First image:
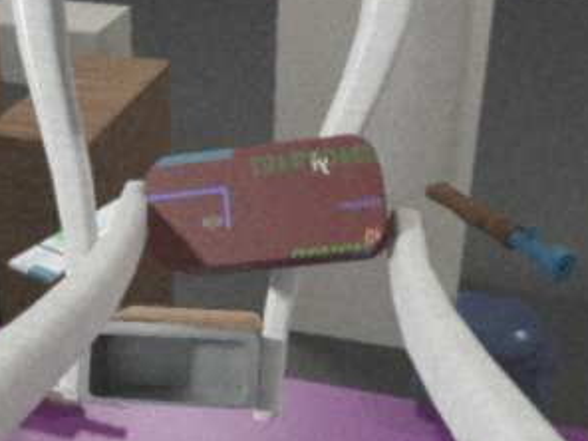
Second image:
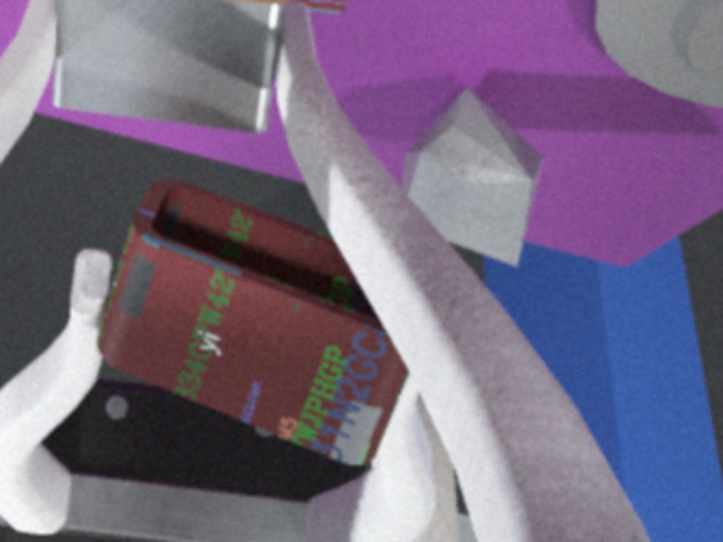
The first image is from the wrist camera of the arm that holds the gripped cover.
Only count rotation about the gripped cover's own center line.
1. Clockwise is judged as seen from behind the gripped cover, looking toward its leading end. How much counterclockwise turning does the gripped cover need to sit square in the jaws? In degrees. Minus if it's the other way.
-11
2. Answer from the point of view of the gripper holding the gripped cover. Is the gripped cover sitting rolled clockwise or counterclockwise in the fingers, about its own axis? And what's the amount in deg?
11° counterclockwise
